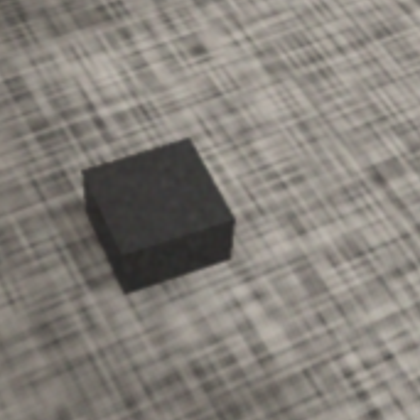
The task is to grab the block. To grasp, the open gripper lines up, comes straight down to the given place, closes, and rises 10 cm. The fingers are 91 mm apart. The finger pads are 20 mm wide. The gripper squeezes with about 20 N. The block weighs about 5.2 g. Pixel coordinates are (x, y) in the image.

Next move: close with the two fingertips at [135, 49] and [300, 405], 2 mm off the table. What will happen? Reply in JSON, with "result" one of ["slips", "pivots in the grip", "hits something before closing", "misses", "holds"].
{"result": "holds"}
